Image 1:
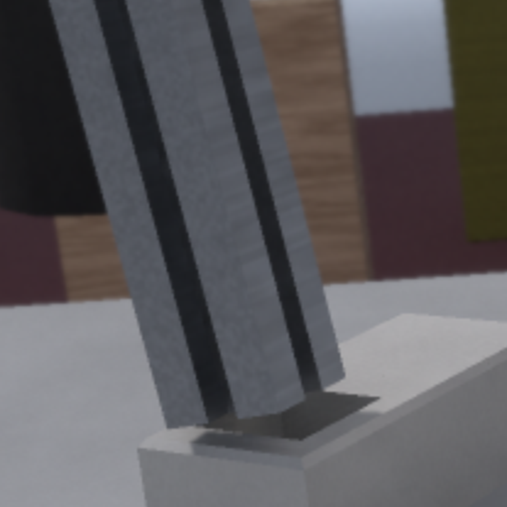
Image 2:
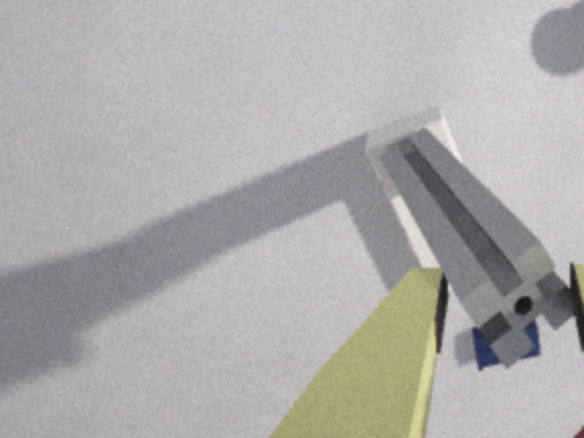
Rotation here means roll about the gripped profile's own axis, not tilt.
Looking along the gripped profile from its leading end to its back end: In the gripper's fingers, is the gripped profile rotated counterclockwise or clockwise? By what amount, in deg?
Clockwise, 28°
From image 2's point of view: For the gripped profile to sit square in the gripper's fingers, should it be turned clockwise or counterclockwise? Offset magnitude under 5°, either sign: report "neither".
Clockwise
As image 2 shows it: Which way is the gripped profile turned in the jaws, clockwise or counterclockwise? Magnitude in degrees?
Counterclockwise, 28°
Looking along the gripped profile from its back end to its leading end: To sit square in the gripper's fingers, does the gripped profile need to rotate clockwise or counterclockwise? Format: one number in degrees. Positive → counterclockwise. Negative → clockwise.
-28
